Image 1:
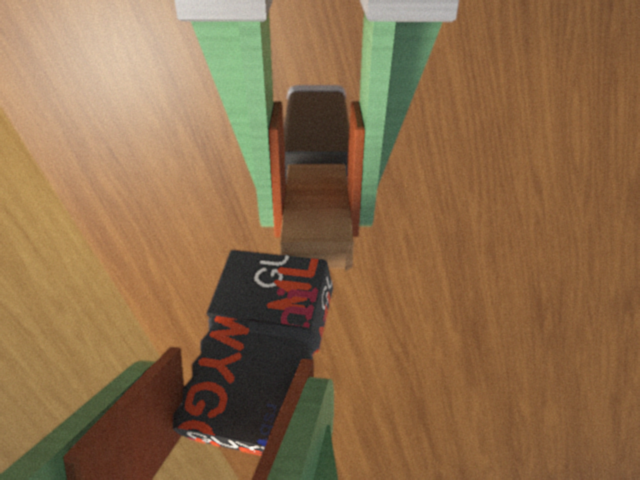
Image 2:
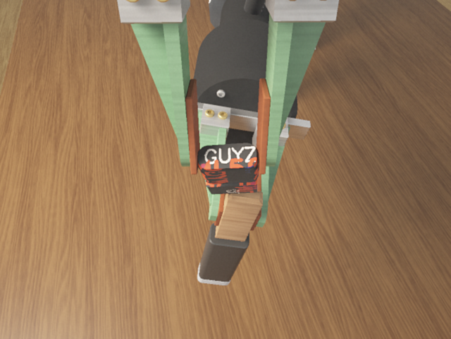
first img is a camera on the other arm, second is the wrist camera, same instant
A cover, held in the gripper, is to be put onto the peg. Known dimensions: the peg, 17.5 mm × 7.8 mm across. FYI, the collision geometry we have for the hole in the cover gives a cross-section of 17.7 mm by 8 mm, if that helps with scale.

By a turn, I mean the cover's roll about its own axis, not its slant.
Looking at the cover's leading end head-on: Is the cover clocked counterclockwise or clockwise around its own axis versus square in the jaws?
clockwise
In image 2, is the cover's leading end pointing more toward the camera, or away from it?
away
